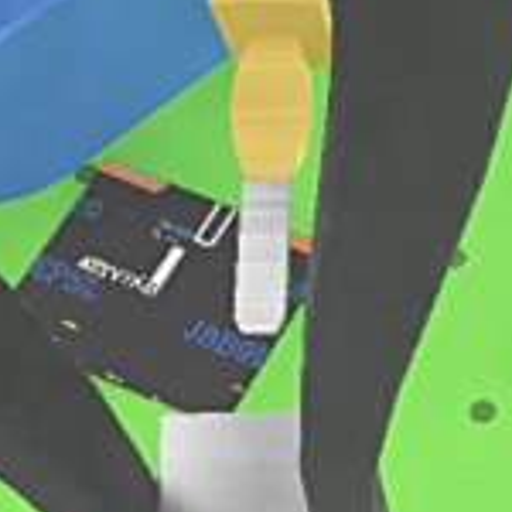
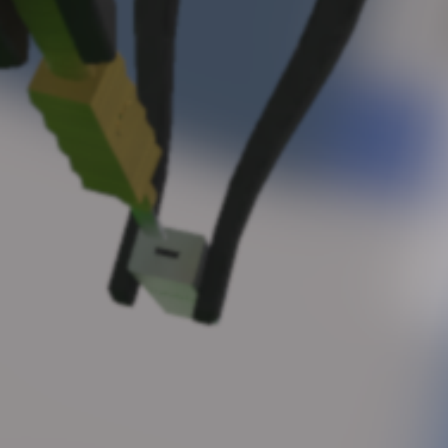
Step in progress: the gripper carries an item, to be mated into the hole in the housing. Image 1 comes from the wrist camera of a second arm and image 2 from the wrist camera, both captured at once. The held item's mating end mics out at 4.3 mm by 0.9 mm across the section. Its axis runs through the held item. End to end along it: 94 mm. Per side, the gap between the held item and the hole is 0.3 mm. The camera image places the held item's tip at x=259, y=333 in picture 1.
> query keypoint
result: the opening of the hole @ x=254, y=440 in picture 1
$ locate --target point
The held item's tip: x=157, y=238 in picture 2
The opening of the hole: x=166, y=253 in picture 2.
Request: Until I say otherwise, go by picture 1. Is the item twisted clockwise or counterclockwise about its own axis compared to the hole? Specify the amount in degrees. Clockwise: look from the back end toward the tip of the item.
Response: Clockwise, 4°

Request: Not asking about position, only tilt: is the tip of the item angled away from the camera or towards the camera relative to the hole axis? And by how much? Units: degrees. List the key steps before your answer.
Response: Tip at x=259, y=333
30 mm back along its center line: x=276, y=43
If it were straight, that would be at x=270, y=63
The difference has a component of 22.8 px towards the camera
At about 7.24 px/mm, that's 22.8 / 7.24 = 3.1 mm
Its back end leans asin(3.1 / 30) = 6° that way, so its tip points away from the camera
Final answer: Away, 6°

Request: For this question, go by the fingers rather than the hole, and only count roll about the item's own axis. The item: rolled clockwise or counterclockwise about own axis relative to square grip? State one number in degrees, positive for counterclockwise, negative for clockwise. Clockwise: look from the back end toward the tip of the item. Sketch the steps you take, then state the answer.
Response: Across its tip, its midline runs from x=242, y=333 to x=275, y=332
Square in the fingers, that would run from x=242, y=330 to x=276, y=335
So it's rolled about 21° clockwise
Final answer: -21

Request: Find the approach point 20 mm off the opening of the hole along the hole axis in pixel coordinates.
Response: x=262, y=245

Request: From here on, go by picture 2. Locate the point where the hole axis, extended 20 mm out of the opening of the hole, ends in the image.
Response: x=148, y=225

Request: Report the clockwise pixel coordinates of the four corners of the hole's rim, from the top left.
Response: x=155, y=246, x=179, y=252, x=177, y=259, x=153, y=253

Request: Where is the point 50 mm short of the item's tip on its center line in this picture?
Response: x=94, y=114

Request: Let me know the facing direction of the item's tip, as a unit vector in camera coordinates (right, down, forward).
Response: [0.07, 0.51, 0.85]

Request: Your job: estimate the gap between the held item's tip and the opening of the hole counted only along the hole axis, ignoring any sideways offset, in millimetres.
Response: 10.7 mm

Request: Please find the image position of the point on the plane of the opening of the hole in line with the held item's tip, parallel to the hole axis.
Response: x=166, y=252

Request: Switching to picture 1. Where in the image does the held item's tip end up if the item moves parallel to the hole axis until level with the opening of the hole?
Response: x=254, y=439
